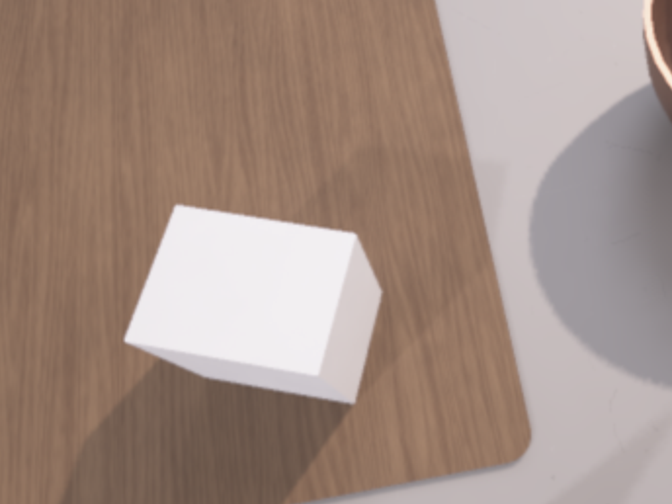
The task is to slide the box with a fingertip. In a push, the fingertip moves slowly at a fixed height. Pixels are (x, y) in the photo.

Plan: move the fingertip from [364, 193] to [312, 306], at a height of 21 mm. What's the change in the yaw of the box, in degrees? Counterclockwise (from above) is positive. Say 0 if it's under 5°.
-14
